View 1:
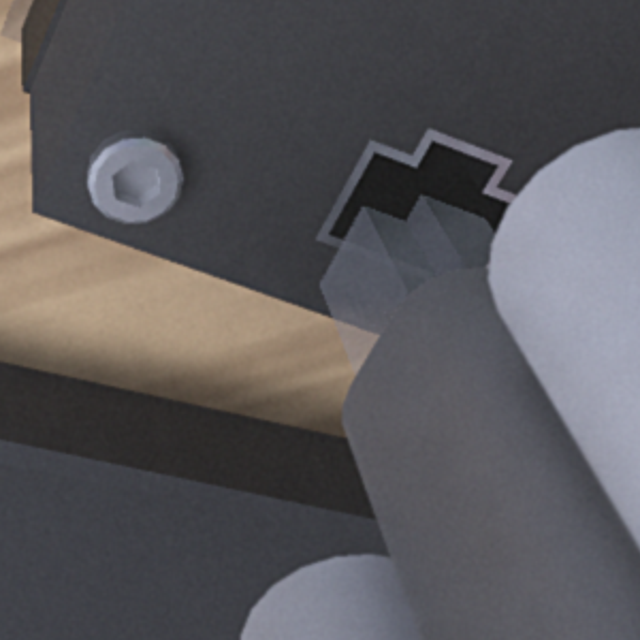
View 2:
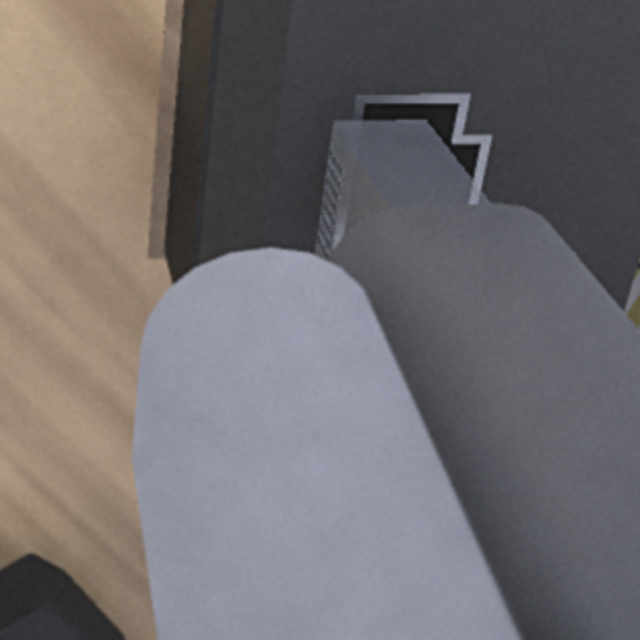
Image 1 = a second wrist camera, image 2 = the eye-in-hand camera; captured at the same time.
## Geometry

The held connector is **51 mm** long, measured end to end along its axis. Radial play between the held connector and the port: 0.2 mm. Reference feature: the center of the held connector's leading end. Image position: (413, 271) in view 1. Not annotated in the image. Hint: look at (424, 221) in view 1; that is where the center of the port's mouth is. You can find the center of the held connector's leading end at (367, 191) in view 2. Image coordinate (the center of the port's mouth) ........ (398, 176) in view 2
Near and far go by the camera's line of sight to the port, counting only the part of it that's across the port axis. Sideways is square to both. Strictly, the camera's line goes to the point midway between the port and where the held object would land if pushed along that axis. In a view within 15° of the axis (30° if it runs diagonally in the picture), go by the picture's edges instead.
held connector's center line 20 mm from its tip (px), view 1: (495, 424)
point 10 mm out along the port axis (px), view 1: (463, 288)
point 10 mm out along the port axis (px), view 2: (439, 242)
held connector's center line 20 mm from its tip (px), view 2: (459, 341)
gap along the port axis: 2.3 mm
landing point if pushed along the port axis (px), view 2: (359, 177)
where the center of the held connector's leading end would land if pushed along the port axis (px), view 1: (405, 255)
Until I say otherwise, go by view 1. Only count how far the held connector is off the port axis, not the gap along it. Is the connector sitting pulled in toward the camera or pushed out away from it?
Pushed out away from the camera, 1.8 mm.
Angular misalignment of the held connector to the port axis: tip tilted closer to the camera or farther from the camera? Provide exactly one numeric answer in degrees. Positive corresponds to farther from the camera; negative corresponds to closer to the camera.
1
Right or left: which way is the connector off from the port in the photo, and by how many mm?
Left, 2.4 mm
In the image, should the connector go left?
No
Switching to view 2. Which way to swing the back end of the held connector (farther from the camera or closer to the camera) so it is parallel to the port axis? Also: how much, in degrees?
0 degrees
